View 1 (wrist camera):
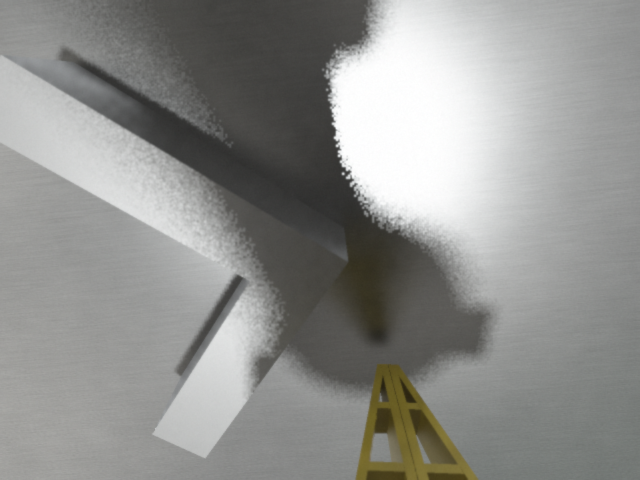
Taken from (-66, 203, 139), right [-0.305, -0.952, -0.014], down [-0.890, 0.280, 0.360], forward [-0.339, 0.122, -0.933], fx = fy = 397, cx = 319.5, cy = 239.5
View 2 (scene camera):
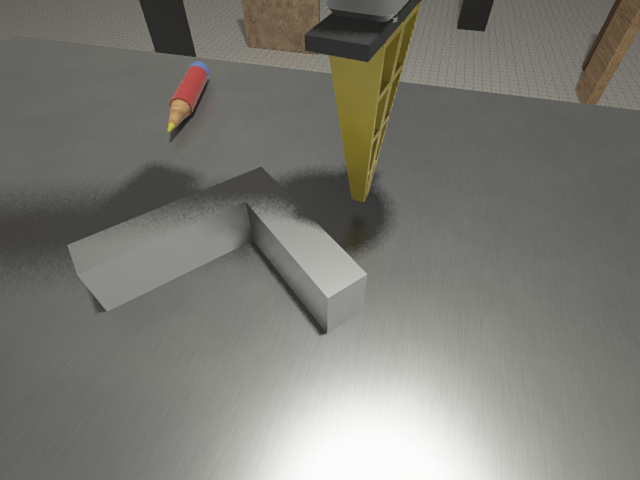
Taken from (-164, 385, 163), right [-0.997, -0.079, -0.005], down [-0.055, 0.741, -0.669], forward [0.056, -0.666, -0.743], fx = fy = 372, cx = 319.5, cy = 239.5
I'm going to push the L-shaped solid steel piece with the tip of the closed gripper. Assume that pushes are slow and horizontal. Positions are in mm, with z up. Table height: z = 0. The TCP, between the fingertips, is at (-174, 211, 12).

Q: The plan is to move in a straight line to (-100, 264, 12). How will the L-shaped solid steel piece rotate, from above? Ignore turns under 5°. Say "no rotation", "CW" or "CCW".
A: no rotation
